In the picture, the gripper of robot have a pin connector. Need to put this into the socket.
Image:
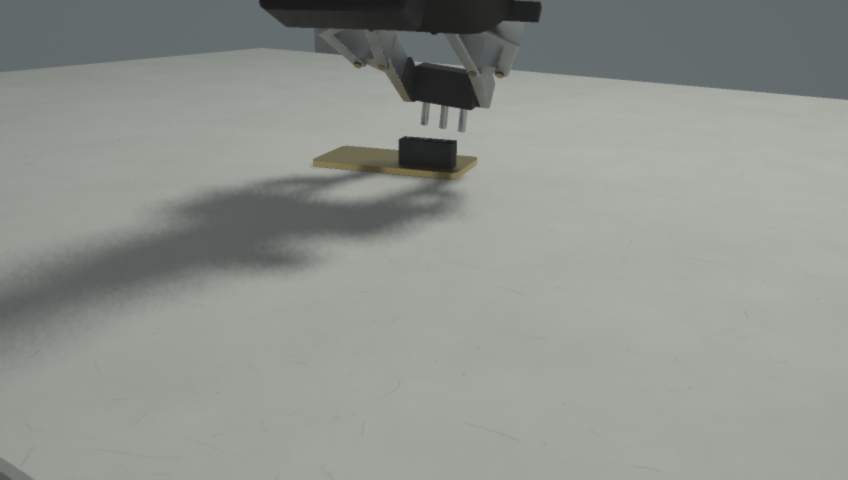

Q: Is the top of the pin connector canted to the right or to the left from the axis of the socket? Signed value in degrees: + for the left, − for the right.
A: -5
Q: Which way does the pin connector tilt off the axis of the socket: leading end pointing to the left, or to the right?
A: Left
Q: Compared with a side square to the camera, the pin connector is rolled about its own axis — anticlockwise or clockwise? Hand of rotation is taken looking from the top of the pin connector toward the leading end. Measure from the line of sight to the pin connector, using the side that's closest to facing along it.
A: Clockwise
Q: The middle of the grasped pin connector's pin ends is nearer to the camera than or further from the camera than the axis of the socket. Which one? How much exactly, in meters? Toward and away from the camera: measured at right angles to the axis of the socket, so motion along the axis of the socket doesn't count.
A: Unclear from this view: probably between 0.0150 m nearer and 0.0020 m nearer. A closer look or another angle would help.
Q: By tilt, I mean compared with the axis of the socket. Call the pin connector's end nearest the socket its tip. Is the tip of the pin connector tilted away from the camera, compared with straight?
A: Yes
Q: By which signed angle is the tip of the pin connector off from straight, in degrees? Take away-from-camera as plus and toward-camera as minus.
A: +4°
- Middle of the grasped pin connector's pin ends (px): (442, 127)
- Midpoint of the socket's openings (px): (427, 139)
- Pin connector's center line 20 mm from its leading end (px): (446, 95)
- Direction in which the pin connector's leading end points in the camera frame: [-0.09, 0.92, 0.38]
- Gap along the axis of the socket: 0.0083 m
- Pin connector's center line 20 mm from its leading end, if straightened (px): (443, 94)
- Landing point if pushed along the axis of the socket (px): (442, 141)
